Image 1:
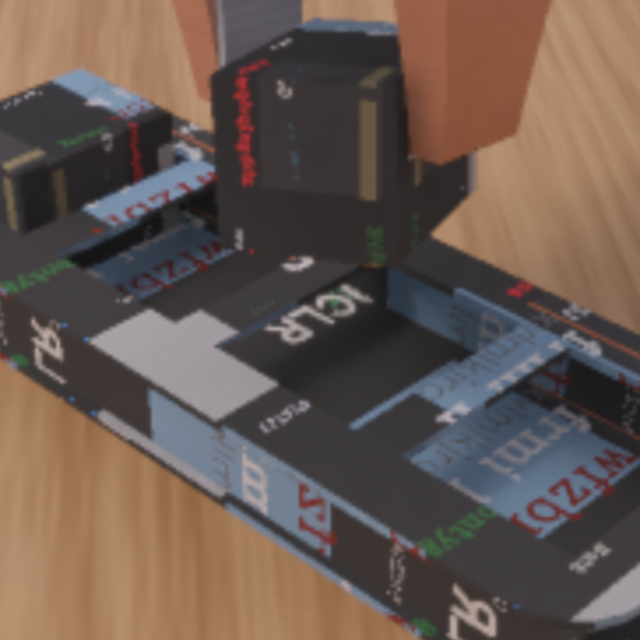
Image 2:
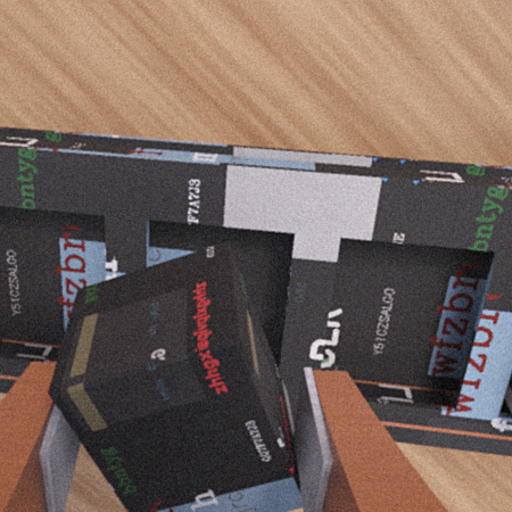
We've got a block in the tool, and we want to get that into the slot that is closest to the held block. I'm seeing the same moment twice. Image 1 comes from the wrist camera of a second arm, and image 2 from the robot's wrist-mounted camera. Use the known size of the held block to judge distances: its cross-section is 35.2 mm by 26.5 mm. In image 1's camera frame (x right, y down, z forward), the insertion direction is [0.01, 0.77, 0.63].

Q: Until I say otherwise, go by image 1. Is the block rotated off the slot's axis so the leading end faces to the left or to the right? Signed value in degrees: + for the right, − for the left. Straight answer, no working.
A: +2

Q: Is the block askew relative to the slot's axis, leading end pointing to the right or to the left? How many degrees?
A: Right, 2 deg

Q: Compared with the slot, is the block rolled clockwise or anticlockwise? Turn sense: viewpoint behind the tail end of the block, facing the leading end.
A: Anticlockwise

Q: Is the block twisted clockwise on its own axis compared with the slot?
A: No

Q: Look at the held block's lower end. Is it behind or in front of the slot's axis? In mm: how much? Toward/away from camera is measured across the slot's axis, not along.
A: In front, 6.7 mm

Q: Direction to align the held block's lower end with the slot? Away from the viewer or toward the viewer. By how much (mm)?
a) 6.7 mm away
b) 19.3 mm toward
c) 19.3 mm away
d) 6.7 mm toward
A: a

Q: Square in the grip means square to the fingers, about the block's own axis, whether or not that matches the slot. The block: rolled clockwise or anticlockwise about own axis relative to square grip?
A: Anticlockwise

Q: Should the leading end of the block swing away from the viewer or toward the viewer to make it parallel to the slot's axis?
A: Away

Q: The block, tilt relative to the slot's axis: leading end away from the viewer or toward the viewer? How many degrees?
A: Toward, 11 deg
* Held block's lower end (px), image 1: (353, 220)
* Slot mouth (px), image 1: (369, 334)
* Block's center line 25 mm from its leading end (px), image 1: (350, 48)
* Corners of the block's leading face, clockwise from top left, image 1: (225, 249), (317, 179), (471, 193), (394, 268)
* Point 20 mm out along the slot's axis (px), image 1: (373, 225)
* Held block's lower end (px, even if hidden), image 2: (188, 342)
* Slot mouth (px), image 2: (215, 309)
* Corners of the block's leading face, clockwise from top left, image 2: (82, 288), (226, 243), (283, 389), (158, 423)
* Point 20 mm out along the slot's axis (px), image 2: (203, 361)
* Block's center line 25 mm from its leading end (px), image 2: (188, 456)
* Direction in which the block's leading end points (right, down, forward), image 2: [-0.03, -0.50, 0.87]
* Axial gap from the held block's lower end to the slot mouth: 24.5 mm
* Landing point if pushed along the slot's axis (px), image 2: (206, 280)
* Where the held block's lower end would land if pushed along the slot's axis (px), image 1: (349, 358)

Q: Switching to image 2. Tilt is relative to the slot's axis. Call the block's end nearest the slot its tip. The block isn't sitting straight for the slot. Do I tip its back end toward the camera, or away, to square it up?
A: Toward

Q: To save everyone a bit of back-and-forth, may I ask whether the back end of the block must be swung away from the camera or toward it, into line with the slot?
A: Toward
